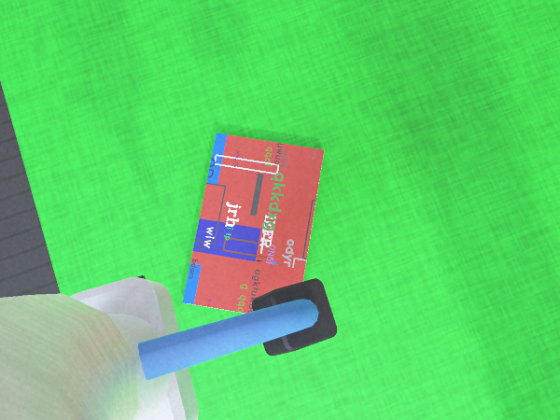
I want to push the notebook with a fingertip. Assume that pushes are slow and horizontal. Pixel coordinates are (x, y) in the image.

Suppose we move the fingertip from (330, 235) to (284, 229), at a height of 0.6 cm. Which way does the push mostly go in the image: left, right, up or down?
left

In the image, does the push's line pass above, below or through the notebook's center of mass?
Through it

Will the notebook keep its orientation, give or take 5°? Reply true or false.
true
